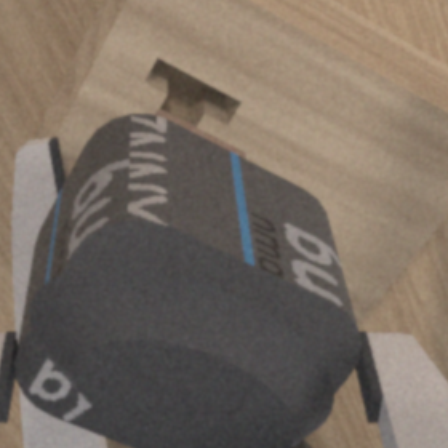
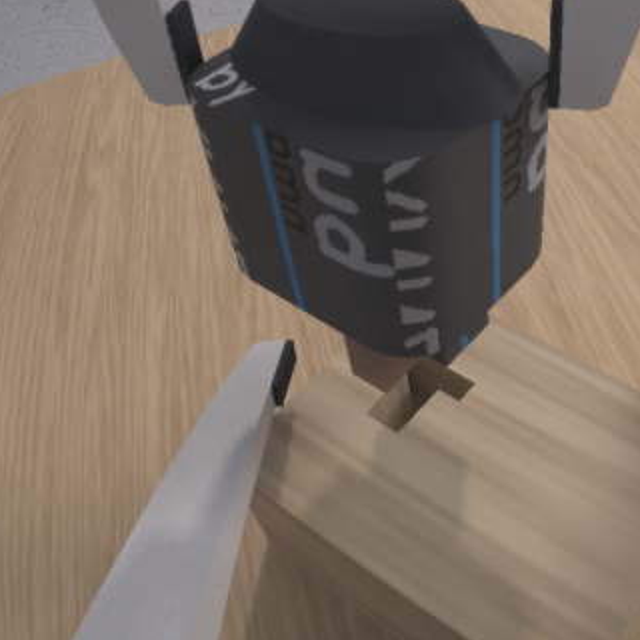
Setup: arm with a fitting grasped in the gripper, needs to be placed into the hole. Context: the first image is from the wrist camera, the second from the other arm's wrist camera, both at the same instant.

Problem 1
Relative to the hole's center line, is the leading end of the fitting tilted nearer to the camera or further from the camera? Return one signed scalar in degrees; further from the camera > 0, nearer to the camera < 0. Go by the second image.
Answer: 0

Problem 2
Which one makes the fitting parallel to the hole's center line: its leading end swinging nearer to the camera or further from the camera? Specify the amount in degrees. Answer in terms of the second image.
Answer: 0°

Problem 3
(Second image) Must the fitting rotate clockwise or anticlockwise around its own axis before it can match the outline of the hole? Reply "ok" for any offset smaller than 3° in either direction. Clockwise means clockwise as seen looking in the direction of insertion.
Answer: ok

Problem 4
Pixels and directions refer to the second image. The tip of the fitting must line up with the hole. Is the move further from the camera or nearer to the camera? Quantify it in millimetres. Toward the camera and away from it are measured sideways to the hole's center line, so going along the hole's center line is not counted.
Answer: further, 2.7 mm
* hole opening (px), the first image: [176, 120]
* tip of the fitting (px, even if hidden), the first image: [178, 168]
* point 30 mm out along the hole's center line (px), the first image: [178, 189]
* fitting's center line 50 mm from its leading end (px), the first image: [184, 311]
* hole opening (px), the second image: [411, 392]
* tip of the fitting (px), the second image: [401, 354]
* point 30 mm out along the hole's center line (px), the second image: [396, 294]
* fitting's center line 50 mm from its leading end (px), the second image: [372, 140]
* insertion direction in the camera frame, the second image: [0.02, 0.62, 0.78]
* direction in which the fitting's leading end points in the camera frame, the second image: [0.01, 0.63, 0.78]
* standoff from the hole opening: 16.1 mm
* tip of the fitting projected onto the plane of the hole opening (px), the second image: [409, 403]
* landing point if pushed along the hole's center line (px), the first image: [177, 132]
